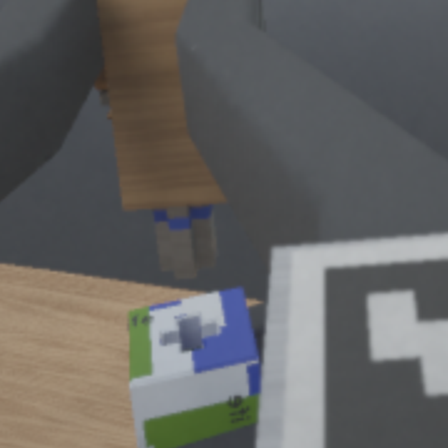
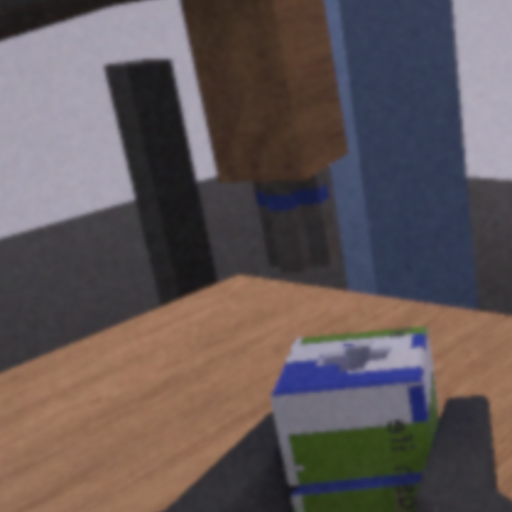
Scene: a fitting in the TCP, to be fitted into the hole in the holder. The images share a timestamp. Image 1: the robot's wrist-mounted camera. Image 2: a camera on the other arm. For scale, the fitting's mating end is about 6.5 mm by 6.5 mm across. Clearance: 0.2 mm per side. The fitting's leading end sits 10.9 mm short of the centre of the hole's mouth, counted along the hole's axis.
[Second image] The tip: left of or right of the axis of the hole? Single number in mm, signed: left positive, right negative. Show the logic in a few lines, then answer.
Tip at [305, 263], hole at [354, 356]
Gap along the axis ≈ 10.9 mm
Pushed straight in, it lands at [323, 362]
Its miss has a component of 31.3 px left
Scale that way ≈ 9.67 px/mm
Offset = 31.3 / 9.67 = 3.2 mm
Final answer: 3.2

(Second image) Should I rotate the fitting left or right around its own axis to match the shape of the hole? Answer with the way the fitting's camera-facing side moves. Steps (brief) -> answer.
Across its tip, its midline runs from [274, 264] to [335, 262]
Matched to the hole, that would run from [272, 266] to [337, 260]
So it's rolled about 13° left
Final answer: right

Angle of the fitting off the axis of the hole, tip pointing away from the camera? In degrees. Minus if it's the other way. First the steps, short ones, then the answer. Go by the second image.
If it were straight, the fitting would be seen about 74° from end-on
It's seen about 74° from end-on
Its tail end leans 74 - 74 = 0°
Final answer: 0
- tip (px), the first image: [189, 263]
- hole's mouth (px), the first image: [190, 331]
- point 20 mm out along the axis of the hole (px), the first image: [172, 182]
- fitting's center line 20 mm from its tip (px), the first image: [171, 105]
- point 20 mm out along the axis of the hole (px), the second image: [322, 169]
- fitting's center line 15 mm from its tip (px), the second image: [276, 111]
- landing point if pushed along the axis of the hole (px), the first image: [199, 345]

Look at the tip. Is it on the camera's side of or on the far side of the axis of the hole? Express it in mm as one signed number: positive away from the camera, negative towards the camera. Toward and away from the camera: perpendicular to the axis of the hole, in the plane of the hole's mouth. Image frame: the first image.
-3.1

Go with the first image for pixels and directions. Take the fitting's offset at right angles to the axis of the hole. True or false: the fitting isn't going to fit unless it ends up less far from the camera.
False
